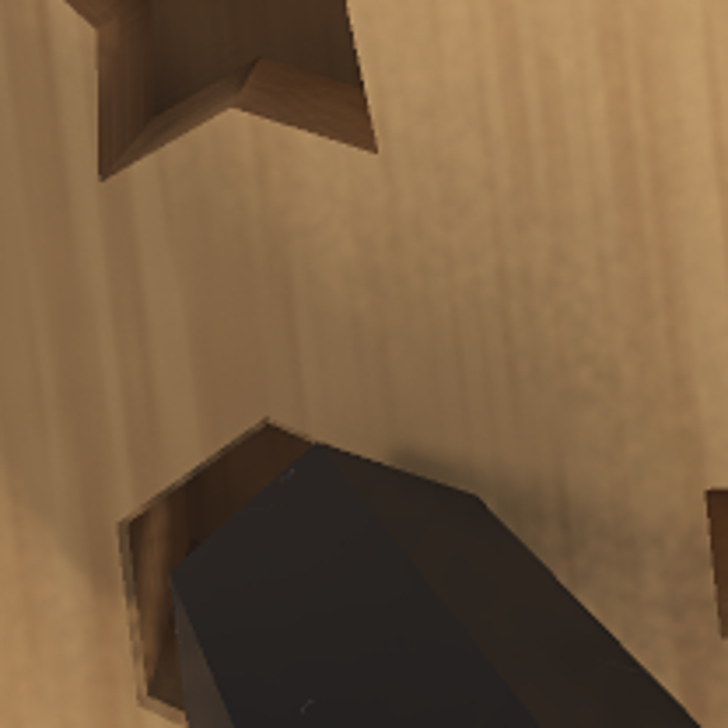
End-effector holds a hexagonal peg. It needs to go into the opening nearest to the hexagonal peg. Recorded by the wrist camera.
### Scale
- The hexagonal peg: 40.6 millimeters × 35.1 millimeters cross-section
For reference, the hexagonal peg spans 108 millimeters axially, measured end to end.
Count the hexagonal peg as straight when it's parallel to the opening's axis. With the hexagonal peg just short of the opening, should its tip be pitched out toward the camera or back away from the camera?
Out toward the camera

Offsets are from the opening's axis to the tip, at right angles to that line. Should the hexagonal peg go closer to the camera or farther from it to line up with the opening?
Farther

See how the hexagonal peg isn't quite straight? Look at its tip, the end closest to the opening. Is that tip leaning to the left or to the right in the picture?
Left

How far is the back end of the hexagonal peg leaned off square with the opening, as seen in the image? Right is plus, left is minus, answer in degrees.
18.9°

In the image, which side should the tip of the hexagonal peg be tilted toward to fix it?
Right

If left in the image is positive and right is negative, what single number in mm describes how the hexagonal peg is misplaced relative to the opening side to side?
-5 mm

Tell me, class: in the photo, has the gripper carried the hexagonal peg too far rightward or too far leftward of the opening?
It has carried it too far rightward.

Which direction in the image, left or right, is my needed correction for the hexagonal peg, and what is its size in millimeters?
Left, 5 mm
